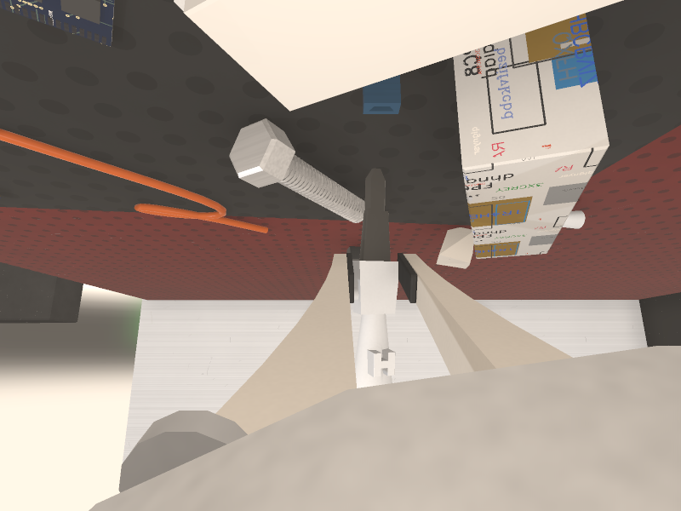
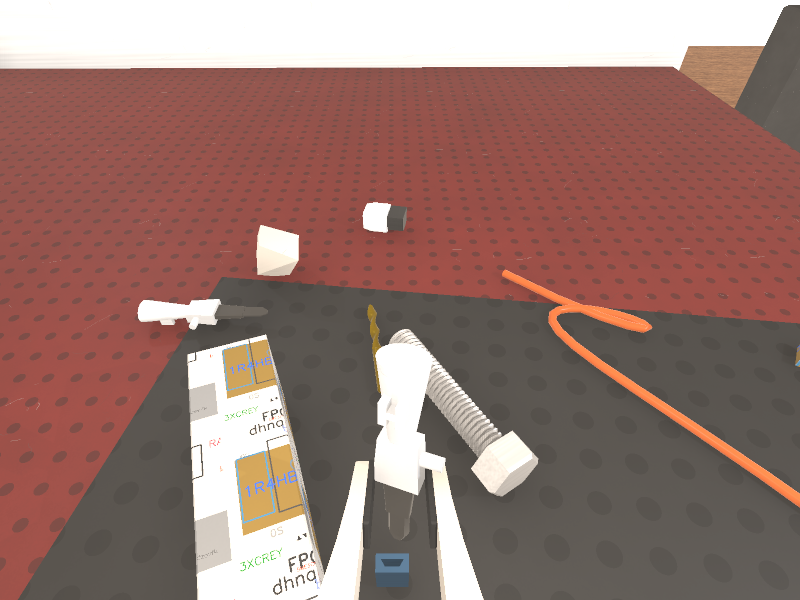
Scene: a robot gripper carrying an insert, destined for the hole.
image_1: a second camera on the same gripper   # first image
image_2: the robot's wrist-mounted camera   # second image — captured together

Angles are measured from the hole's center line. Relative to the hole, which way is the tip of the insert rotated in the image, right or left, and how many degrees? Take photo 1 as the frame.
Right, 3 degrees
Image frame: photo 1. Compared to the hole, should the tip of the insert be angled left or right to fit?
Left.
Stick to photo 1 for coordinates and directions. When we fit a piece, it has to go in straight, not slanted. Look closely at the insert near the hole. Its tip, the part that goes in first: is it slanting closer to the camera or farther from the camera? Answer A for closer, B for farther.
A
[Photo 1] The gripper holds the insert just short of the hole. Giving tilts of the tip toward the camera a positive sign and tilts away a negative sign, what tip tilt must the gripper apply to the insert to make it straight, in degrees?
-13°
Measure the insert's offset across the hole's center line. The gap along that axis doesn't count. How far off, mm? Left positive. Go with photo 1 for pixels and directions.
2.1 mm
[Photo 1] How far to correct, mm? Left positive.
-2.1 mm
